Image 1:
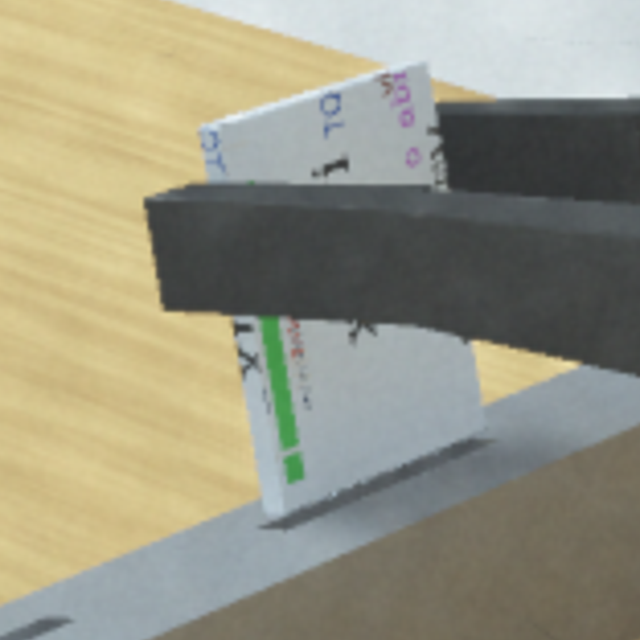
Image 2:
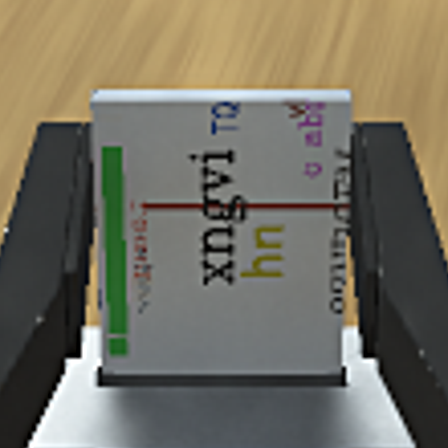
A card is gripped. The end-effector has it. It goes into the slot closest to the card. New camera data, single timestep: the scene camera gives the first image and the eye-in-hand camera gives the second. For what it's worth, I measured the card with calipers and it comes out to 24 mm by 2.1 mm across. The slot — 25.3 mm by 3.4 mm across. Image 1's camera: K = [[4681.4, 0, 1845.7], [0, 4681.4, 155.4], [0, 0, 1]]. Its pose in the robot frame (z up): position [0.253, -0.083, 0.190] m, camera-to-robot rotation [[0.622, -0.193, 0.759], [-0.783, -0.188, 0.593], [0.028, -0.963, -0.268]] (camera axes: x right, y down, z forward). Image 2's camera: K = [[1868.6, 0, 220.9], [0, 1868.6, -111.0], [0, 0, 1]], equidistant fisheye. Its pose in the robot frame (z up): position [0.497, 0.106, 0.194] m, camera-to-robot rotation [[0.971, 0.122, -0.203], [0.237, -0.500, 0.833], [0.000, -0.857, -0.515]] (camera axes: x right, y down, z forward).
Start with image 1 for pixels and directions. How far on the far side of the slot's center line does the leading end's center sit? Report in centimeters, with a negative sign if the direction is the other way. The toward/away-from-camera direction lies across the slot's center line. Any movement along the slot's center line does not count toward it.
0.00
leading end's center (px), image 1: (379, 471)
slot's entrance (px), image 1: (380, 483)
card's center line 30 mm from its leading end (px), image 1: (319, 116)
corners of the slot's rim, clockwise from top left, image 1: (255, 528), (468, 438), (499, 440), (287, 530)
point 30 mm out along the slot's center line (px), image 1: (321, 128)
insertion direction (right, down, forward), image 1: [0.09, 0.97, 0.21]
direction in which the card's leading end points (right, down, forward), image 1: [0.09, 0.97, 0.21]
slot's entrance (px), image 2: (221, 376)
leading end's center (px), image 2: (221, 369)
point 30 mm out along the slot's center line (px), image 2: (221, 122)
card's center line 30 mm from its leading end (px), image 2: (221, 113)
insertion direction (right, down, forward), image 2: [0.00, 0.92, 0.40]
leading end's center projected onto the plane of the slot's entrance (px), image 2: (221, 376)
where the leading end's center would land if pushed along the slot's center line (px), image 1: (380, 483)
